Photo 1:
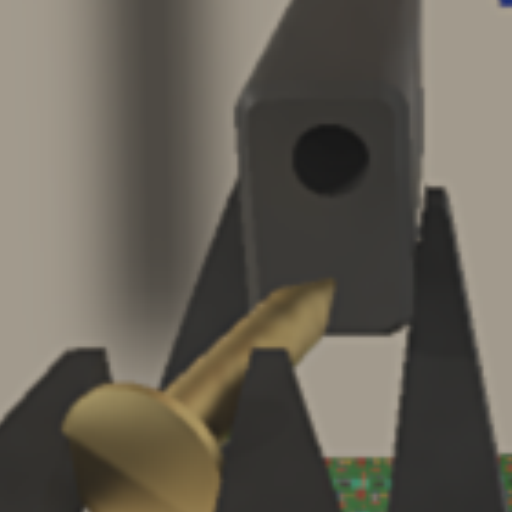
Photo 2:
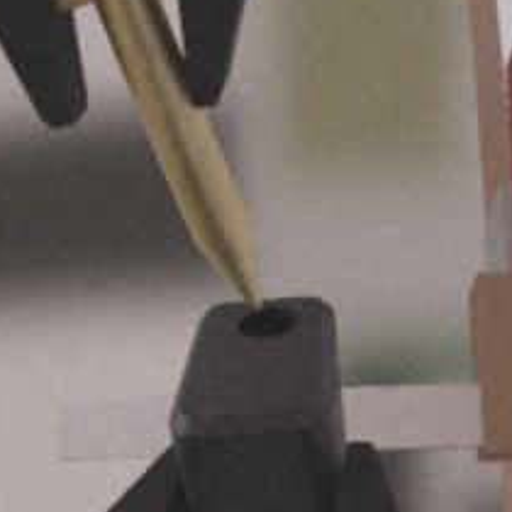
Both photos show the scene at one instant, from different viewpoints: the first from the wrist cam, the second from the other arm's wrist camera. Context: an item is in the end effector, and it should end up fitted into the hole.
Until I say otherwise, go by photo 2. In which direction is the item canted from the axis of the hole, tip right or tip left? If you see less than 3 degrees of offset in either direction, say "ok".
Right
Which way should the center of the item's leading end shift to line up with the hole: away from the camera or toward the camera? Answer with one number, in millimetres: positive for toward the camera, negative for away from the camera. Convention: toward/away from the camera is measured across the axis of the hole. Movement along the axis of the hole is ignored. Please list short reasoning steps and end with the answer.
Photo 2: tip at (256, 308), hole at (268, 321)
Photo 1: tip at (331, 282), hole at (330, 160)
Let g be the gap along the axis, d the offset away from photo 2's camera, and s the offset to the right in photo 2
s ≈ -1.0 mm
In photo 2 it looks 1.5 mm out along the axis: 0.89 g + 0.46 d = 1.5
In photo 1 it looks 10.4 mm out along the axis: 0.37 g - 0.85 d - 0.38 s = 10.4
Solving: g = 6.3 mm, d = -9.0 mm
Final answer: -9.0
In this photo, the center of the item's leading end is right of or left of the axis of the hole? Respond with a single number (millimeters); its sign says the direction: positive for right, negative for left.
-1.0
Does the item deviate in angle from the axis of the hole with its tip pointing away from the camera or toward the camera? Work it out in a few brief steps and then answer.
If it were straight, the item would be seen about 64° from end-on
It's seen about 72° from end-on
Its tail end leans 72 - 64 = 8° away from the camera, so its tip points toward the camera
Final answer: Toward
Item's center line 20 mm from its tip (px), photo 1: (233, 379)
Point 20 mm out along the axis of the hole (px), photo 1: (305, 257)
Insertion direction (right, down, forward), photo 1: [-0.02, -0.50, 0.87]
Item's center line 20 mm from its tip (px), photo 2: (174, 117)
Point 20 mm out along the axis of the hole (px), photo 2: (248, 146)
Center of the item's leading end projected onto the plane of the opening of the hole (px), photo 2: (264, 364)
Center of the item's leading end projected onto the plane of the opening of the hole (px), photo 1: (337, 251)
